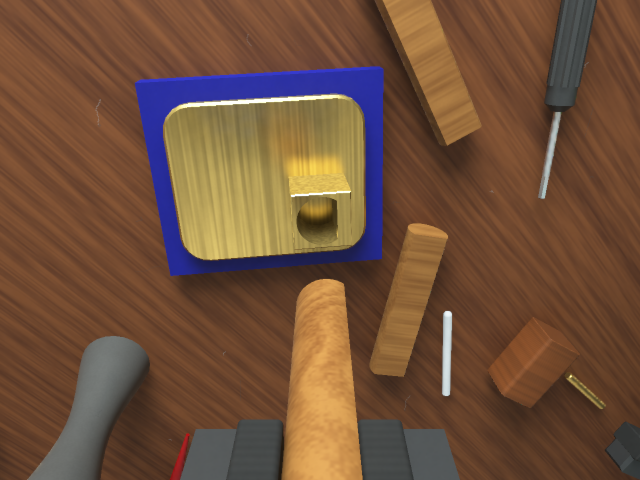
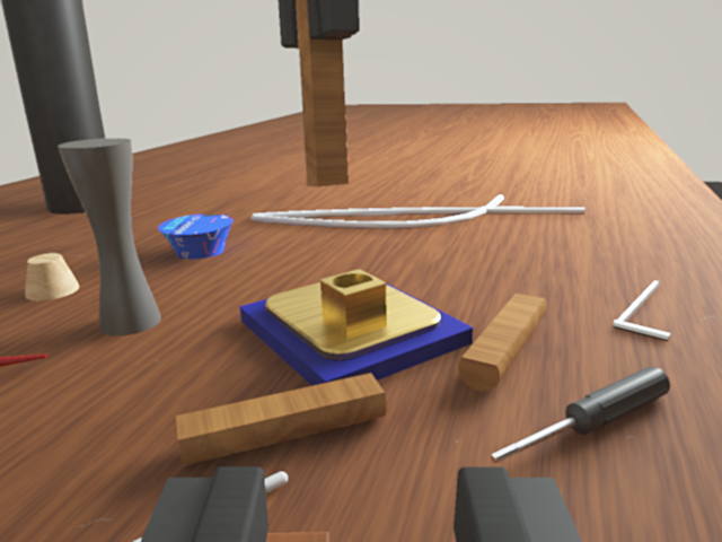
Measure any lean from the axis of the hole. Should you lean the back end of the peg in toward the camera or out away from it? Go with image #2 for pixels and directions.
toward

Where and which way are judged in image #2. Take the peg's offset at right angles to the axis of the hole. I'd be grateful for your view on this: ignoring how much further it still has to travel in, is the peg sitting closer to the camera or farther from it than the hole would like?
closer

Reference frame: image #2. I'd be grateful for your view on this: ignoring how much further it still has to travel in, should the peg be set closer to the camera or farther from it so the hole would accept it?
farther

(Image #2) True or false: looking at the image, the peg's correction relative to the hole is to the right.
True
